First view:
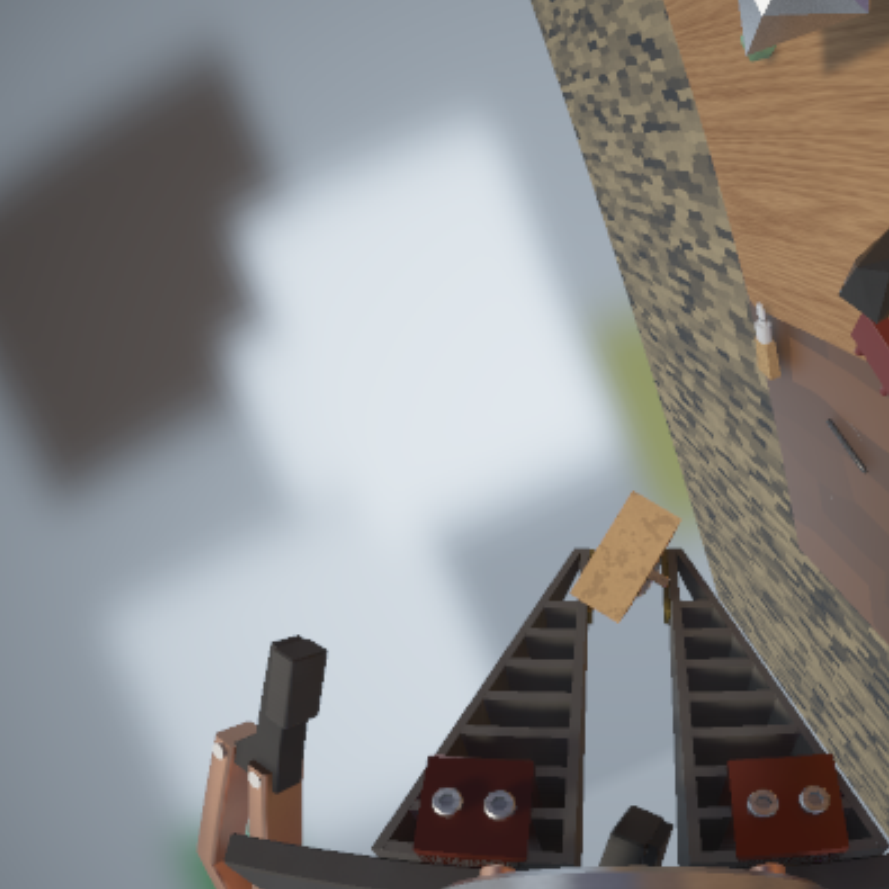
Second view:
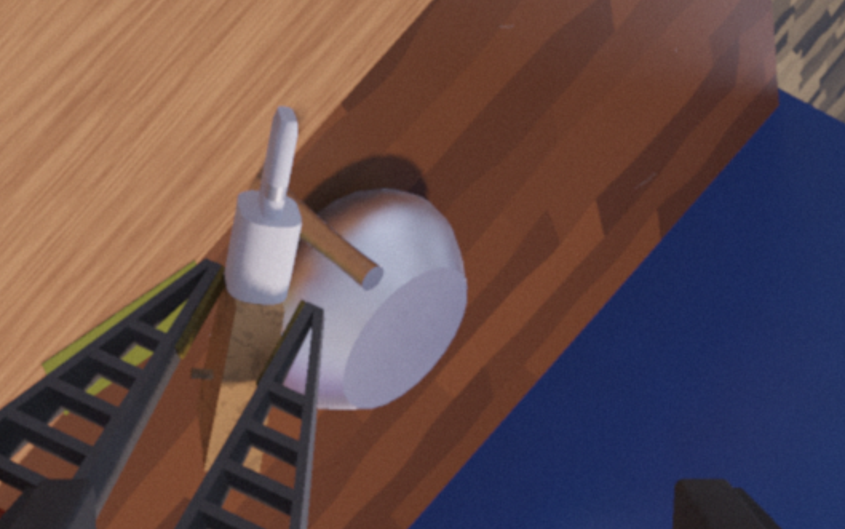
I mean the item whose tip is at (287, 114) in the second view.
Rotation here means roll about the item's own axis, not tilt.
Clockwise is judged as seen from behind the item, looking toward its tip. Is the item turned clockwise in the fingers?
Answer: yes
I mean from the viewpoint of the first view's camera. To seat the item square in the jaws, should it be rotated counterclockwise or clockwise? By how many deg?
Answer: counterclockwise, 31 degrees
